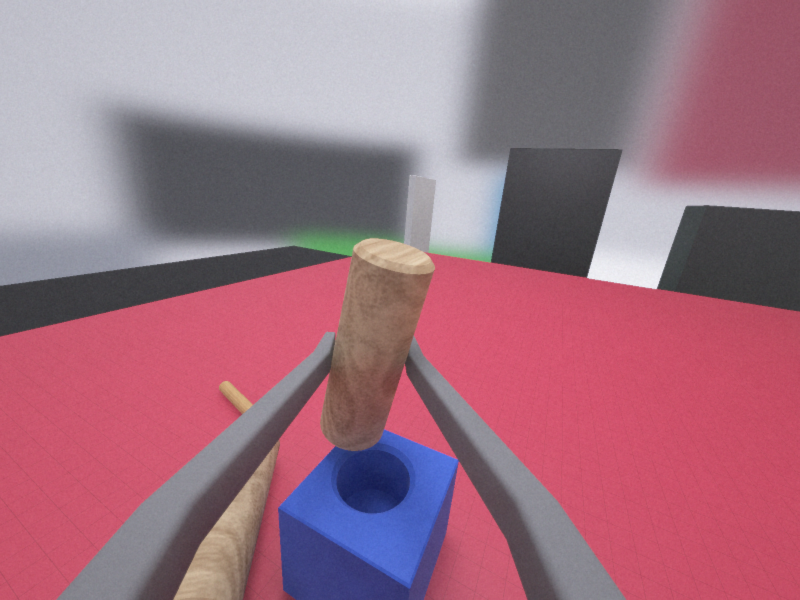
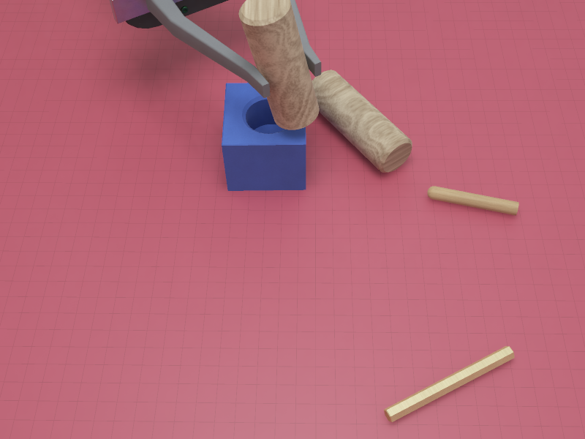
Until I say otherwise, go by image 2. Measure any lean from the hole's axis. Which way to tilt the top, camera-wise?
Toward the camera.

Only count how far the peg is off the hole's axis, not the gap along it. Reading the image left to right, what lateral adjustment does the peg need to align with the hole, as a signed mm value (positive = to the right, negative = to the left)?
-16.8 mm

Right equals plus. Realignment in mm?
-16.8 mm

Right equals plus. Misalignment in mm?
16.8 mm

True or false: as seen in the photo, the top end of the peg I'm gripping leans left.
True

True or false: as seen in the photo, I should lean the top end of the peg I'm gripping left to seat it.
False

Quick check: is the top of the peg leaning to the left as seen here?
Yes.

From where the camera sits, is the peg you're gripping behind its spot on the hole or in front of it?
In front

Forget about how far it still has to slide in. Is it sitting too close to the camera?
Yes

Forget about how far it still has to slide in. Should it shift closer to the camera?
No
